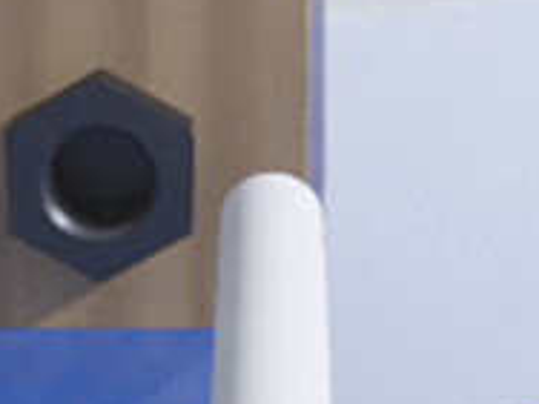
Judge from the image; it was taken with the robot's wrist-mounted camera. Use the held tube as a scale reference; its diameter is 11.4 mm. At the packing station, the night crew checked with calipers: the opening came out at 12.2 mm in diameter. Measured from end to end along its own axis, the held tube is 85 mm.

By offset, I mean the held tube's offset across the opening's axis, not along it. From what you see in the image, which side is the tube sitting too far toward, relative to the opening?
The right

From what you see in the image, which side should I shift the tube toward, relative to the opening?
The left

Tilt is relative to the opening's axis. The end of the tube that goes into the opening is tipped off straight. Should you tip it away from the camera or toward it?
away
